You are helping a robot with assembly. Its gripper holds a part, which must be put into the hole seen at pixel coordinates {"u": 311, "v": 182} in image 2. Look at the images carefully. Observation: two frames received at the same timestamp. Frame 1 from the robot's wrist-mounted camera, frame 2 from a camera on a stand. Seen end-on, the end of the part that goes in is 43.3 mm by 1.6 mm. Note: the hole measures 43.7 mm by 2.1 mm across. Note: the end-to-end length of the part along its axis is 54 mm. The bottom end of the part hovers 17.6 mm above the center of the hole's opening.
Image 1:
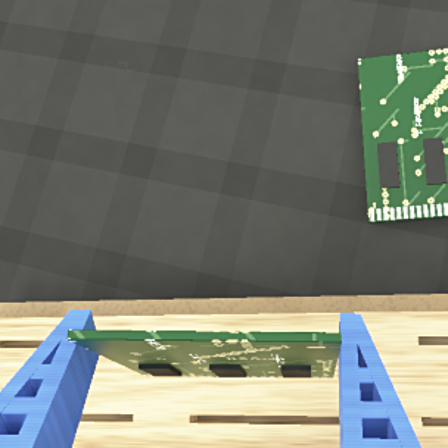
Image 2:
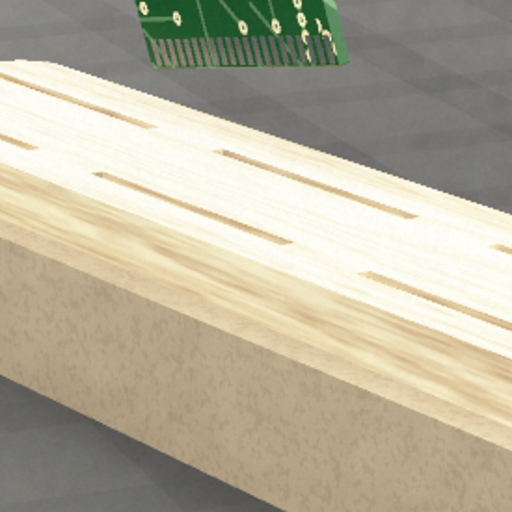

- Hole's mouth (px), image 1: (272, 420)
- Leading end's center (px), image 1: (239, 373)
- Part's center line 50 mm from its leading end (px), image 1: (207, 339)
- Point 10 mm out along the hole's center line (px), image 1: (261, 424)
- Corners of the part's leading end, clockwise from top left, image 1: (147, 369), (331, 371), (331, 378), (146, 376)
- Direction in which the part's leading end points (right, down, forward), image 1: [-0.01, 0.41, 0.91]
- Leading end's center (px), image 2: (247, 66)
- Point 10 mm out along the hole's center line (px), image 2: (310, 106)
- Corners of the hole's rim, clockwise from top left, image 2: (209, 150), (222, 148), (421, 216), (407, 219)
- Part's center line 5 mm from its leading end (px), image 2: (237, 27)
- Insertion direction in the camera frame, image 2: [0.03, 0.95, 0.32]
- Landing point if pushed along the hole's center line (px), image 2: (249, 203)
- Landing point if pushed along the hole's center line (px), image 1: (259, 370)
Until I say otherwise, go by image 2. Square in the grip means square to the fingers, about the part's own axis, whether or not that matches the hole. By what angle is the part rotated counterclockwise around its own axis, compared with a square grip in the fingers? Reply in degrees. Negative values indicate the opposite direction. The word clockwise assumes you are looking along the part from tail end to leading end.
0
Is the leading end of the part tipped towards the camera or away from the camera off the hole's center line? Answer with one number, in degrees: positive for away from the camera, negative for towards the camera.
-4
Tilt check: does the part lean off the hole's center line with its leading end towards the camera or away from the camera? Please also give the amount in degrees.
Towards, 4 degrees
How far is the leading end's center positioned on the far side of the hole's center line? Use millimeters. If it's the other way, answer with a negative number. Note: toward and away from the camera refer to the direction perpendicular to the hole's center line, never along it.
-10
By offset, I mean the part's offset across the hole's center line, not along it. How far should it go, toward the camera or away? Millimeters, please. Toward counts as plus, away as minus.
-10 mm
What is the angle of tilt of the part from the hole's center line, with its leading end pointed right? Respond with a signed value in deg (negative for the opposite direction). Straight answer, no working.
13
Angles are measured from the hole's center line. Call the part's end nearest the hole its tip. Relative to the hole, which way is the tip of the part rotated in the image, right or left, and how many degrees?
Right, 13 degrees
